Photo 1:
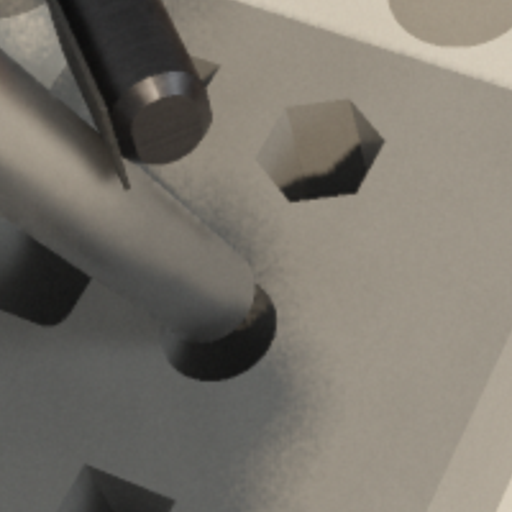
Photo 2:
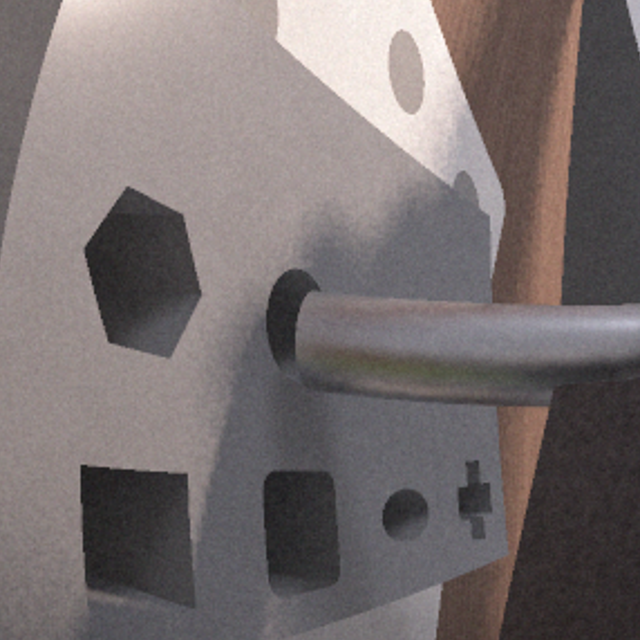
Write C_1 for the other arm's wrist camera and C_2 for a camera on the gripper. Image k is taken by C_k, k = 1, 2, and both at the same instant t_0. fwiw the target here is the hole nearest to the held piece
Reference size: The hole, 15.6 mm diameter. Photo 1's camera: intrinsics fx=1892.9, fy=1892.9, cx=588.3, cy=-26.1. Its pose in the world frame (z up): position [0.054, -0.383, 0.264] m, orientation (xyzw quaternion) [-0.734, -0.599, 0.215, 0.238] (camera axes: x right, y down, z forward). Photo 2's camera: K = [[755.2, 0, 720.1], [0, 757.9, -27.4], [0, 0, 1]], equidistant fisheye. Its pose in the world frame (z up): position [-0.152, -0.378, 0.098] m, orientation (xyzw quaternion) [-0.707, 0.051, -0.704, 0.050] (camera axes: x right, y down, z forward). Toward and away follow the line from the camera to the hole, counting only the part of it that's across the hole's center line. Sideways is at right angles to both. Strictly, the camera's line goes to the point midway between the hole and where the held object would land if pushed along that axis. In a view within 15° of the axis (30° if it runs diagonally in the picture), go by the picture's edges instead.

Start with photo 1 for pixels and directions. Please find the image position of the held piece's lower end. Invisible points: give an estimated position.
(206, 293)
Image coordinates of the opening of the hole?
(218, 327)
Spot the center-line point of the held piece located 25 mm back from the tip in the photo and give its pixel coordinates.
(136, 238)
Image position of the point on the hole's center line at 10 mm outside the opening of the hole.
(204, 291)
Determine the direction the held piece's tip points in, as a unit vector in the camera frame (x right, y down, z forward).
[0.16, 0.41, 0.90]
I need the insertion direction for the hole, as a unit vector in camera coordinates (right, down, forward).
[0.03, 0.61, 0.79]
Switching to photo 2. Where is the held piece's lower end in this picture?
(313, 341)
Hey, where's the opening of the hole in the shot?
(300, 326)
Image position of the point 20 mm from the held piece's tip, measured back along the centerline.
(462, 353)
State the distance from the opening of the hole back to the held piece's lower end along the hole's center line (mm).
3.9 mm
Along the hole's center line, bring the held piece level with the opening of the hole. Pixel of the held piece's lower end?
(289, 339)
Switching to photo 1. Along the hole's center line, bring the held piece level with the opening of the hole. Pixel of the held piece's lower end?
(212, 306)
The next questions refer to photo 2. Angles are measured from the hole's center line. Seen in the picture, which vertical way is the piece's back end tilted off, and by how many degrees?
Down, 4.1°
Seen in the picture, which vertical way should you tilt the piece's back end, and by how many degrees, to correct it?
Up, 4.1°
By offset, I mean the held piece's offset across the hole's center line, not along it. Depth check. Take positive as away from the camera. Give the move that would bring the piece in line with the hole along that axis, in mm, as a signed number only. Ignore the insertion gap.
+2.7
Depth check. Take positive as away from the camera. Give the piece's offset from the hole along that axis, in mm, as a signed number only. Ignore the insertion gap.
-2.7
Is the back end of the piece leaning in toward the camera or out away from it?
away
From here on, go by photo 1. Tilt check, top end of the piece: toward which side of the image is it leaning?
Left
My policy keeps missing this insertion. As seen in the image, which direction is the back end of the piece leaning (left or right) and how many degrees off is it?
Left, 12.2 degrees
